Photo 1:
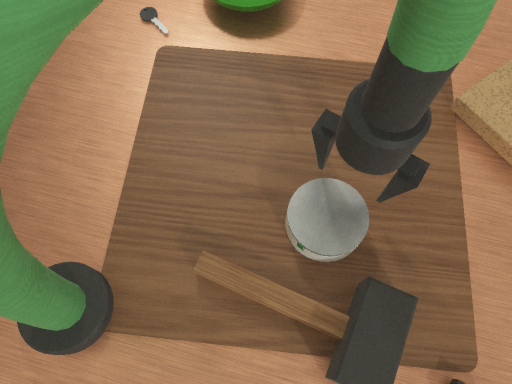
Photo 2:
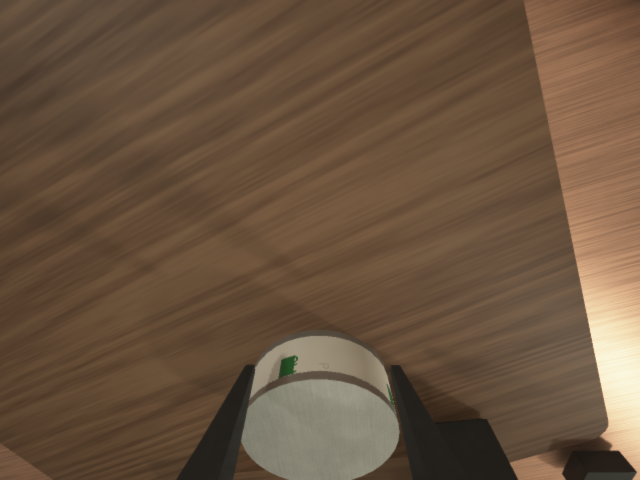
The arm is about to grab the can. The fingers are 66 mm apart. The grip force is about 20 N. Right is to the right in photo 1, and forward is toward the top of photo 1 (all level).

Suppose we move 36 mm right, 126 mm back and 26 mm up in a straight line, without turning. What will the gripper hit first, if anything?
The can
